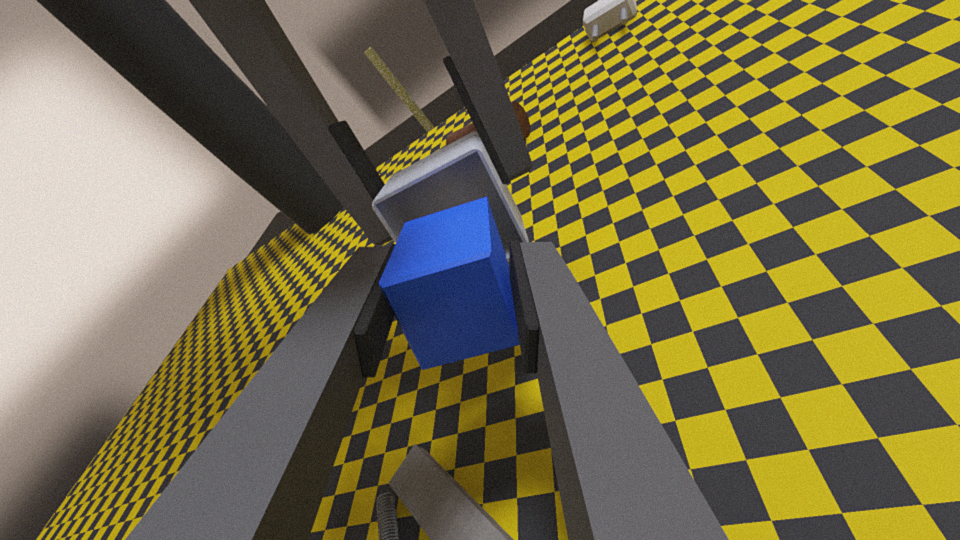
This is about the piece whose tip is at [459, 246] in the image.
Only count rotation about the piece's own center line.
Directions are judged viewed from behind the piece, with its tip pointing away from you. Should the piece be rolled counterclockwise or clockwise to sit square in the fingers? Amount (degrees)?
16° clockwise

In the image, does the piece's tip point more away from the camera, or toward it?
Away

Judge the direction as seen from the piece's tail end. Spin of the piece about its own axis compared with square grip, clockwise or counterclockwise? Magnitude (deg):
16° counterclockwise
